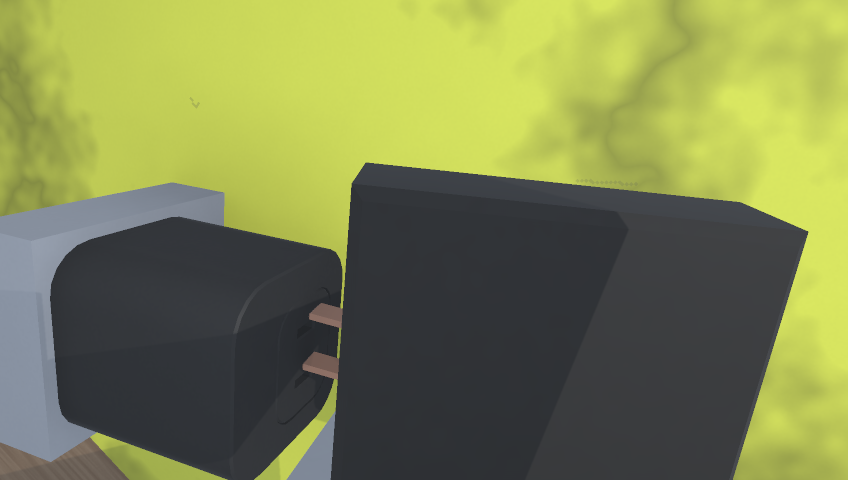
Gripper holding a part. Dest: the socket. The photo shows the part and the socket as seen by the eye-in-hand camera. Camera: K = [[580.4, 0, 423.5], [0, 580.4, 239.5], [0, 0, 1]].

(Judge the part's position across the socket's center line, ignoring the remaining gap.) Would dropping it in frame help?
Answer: Yes

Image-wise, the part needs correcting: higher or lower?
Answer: Lower

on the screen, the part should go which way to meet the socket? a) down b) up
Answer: a

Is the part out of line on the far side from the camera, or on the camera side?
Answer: On the camera side, 2.1 mm.

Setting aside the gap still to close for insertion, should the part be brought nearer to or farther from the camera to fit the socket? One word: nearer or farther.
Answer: farther

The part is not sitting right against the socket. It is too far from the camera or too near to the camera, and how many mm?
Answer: Too near to the camera, by 2.1 mm.

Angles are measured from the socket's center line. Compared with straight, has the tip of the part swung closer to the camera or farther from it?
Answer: closer

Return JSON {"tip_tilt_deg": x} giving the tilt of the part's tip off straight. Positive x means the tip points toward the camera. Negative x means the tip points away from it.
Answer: {"tip_tilt_deg": 7.7}
